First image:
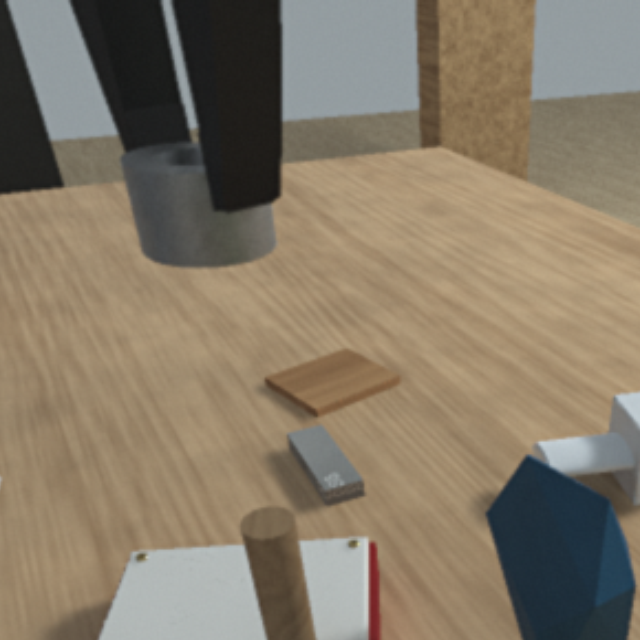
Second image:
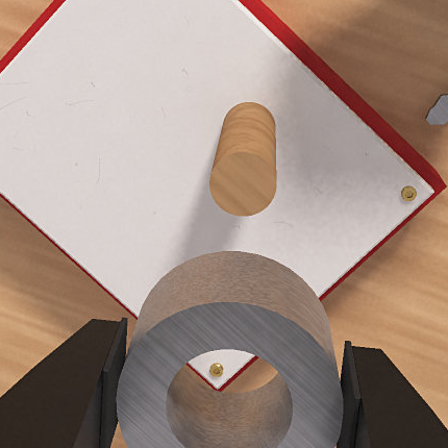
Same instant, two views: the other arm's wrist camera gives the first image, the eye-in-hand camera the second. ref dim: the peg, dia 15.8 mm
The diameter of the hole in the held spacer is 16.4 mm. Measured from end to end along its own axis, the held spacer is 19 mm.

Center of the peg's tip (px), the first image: (267, 522)
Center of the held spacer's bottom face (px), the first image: (210, 246)
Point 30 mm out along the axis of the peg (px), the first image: (249, 434)
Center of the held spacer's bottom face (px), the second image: (232, 343)
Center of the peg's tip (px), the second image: (242, 184)
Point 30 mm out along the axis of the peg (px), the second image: (238, 227)
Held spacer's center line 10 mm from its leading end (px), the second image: (230, 375)
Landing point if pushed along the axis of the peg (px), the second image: (247, 187)
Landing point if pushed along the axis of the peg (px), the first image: (268, 524)
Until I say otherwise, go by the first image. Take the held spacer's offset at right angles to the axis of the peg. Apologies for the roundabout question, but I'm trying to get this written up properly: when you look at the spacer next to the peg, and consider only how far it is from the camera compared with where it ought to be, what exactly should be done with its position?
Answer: Move it farther from the camera
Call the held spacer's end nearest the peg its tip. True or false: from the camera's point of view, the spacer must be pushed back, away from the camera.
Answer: True
